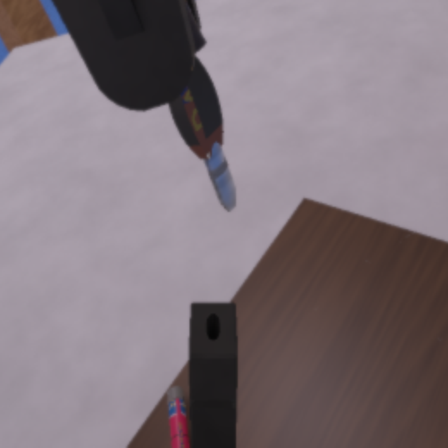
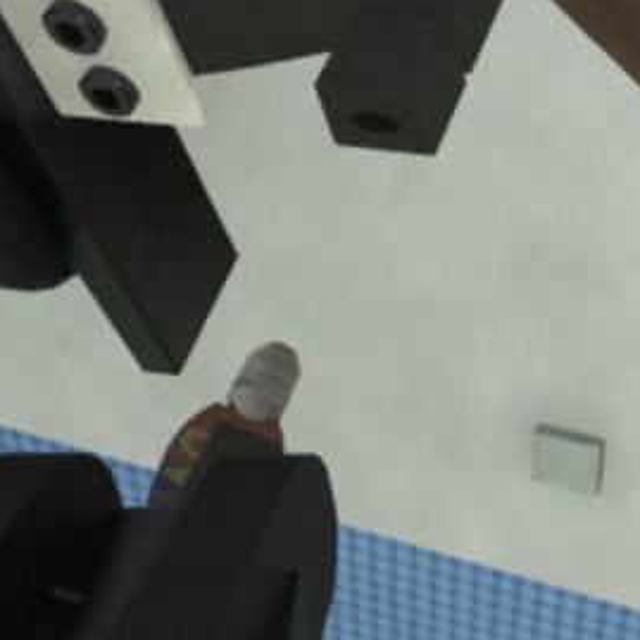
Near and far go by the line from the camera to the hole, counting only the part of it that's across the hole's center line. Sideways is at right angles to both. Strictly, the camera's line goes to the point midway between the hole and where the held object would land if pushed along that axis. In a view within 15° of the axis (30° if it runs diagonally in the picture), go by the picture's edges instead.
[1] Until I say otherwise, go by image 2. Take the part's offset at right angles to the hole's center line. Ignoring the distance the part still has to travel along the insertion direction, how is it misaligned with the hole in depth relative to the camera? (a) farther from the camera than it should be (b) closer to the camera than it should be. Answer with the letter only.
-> a

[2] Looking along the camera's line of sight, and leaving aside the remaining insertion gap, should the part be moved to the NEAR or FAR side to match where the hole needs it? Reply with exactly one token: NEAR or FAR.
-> NEAR

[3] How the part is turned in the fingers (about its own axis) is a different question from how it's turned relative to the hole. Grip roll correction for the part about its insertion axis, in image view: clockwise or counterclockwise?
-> counterclockwise

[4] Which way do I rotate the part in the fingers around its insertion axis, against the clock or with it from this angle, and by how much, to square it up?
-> Against the clock, 29°

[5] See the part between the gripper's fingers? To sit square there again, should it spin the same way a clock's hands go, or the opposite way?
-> It should spin the opposite way to a clock's hands, by 29°.

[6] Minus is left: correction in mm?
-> -1 mm

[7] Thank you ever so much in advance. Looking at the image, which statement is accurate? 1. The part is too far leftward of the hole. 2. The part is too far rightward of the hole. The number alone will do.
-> 2

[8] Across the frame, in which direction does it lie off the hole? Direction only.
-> right

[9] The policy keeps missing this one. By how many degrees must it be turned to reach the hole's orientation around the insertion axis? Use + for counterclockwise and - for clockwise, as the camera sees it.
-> 29°

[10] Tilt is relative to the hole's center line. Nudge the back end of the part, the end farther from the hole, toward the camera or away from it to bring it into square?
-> Away from it

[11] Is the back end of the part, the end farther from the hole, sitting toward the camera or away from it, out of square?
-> Toward the camera

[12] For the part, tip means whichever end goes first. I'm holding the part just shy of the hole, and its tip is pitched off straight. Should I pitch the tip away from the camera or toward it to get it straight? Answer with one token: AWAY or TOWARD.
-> TOWARD
